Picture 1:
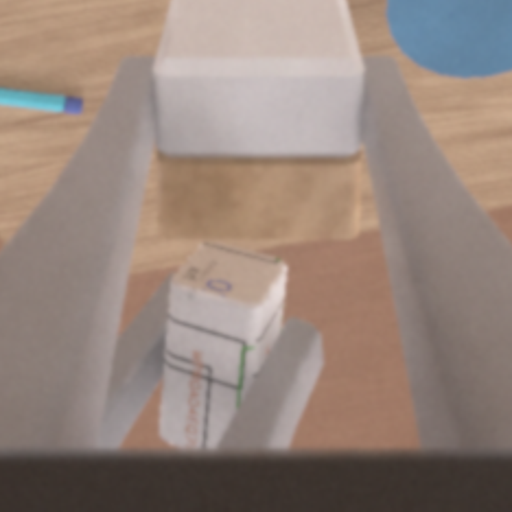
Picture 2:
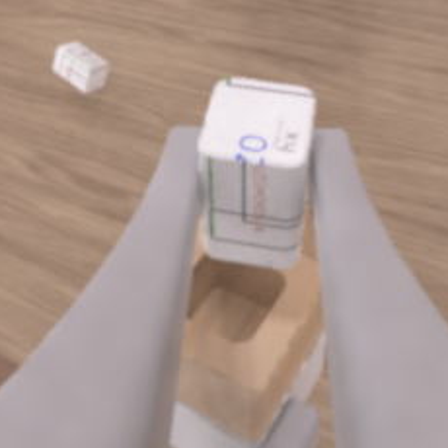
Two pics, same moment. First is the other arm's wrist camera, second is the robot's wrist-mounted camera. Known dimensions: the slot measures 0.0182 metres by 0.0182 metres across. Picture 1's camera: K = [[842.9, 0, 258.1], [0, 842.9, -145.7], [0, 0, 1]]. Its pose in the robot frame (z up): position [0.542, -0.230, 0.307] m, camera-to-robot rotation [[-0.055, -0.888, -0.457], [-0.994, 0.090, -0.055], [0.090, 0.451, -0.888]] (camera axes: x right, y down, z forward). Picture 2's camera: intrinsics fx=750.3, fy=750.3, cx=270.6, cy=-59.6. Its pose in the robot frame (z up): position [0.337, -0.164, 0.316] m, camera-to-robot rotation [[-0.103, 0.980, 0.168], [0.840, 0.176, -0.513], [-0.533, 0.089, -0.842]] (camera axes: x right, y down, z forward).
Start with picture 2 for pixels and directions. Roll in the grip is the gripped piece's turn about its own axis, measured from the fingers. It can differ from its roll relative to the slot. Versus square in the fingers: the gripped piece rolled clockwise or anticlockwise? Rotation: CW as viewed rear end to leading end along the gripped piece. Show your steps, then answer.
Across its leading end, its midline runs from (214, 216) to (300, 229)
Square in the fingers, that would run from (213, 222) to (300, 223)
So it's rolled about 9° clockwise
Answer: Clockwise
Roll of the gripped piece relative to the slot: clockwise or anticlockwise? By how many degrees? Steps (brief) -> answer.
Across its leading end, its midline runs from (214, 216) to (300, 229)
Matched to the slot, that would run from (219, 204) to (295, 242)
So it's rolled about 20° anticlockwise
Answer: Anticlockwise, 20 degrees
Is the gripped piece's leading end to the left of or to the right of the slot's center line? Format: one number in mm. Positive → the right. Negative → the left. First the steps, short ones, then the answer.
Leading end at (257, 222), slot at (228, 291)
Gap along the axis ≈ 18.6 mm
Pushed straight in, it lands at (254, 296)
Its miss has a component of 26.0 px to the right
Scale that way ≈ 5.22 px/mm
Offset = 26.0 / 5.22 = 5.0 mm
Answer: 5.0
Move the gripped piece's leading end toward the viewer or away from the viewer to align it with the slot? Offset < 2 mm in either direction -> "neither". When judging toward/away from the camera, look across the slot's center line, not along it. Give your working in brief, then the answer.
Picture 2: leading end at (257, 222), slot at (228, 291)
Picture 1: leading end at (230, 270), slot at (258, 180)
Let g be the gap along the axis, d the offset away from picture 2's camera, and s the offset to the right in picture 2
s ≈ 5.0 mm
In picture 2 it looks 11.1 mm out along the axis: 0.65 g + 0.76 d - 0.02 s = 11.1
In picture 1 it looks 14.7 mm out along the axis: 0.83 g - 0.48 d - 0.28 s = 14.7
Solving: g = 18.7 mm, d = -1.2 mm
Answer: neither
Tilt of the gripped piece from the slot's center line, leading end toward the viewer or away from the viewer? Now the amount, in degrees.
Away, 11 degrees
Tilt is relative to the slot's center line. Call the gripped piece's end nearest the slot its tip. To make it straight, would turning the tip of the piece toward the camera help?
Yes
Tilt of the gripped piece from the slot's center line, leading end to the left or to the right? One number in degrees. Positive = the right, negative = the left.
1
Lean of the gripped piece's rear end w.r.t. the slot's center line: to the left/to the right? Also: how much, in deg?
Left, 1 degree
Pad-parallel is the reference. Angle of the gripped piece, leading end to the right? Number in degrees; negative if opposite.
0
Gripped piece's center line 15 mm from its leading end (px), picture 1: (223, 353)
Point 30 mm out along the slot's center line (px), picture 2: (230, 168)
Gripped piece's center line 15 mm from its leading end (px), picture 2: (258, 169)
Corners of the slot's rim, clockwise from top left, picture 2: (214, 241), (292, 277), (245, 349), (161, 305)
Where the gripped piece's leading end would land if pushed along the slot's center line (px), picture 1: (229, 176)
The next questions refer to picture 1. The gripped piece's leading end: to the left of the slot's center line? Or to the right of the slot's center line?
Left
